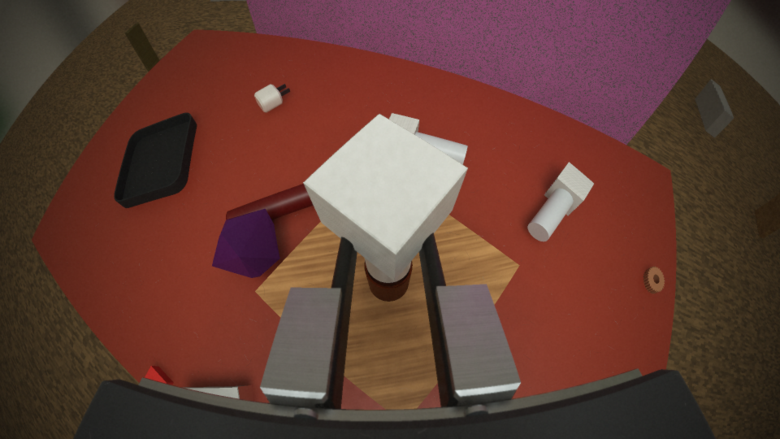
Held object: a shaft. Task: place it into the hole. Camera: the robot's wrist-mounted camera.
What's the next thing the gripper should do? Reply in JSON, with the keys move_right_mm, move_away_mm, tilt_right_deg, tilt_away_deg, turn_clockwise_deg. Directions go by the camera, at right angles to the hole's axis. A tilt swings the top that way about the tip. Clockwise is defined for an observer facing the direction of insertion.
{"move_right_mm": 0.0, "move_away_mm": 0.0, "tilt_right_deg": 0, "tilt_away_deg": 0, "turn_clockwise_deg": 0}
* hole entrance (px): (388, 265)
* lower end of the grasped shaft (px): (388, 260)
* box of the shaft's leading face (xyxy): [365, 240, 410, 282]
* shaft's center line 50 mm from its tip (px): (387, 224)
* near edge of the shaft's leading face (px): (388, 282)
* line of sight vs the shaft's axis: 18 degrees
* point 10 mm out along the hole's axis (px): (388, 259)
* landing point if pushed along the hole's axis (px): (388, 265)
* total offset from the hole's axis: 0.0 mm
